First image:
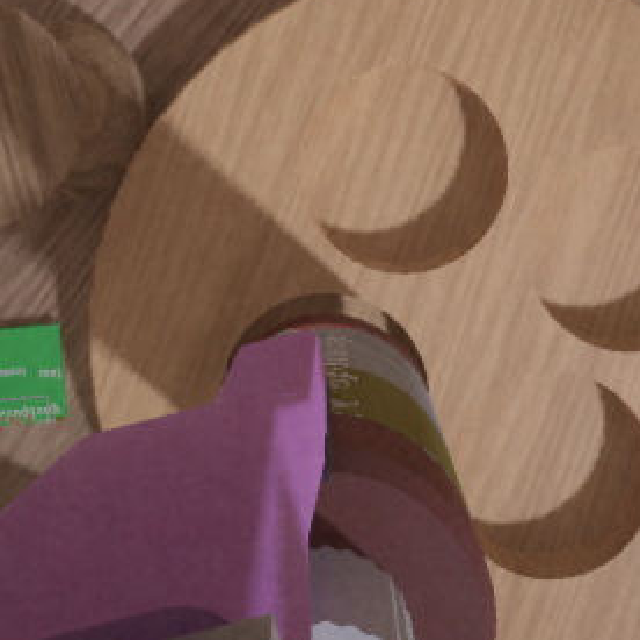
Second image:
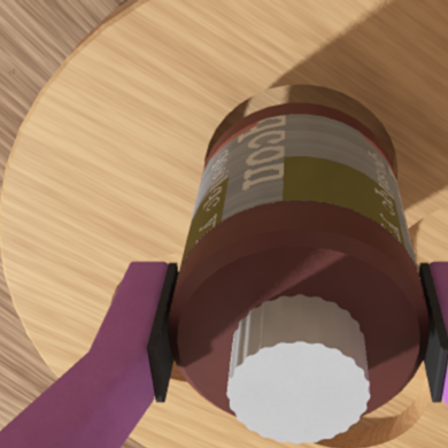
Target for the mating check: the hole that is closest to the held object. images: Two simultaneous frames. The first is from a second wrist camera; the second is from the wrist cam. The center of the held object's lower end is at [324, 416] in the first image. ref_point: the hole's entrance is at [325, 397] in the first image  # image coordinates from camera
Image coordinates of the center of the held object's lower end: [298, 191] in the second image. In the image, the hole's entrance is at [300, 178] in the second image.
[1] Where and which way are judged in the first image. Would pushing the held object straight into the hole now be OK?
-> Yes. It's lined up and straight, so slide it straight in.
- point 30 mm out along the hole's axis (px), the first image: [324, 474]
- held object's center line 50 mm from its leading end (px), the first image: [323, 592]
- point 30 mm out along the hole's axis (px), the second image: [301, 242]
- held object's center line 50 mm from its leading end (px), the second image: [298, 321]
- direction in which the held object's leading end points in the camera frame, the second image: [0.00, -0.58, 0.81]
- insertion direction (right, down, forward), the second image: [0.00, -0.58, 0.81]
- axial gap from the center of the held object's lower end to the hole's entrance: 7 mm
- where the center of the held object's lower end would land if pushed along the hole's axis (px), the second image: [298, 177]
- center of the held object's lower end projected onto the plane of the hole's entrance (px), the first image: [324, 400]
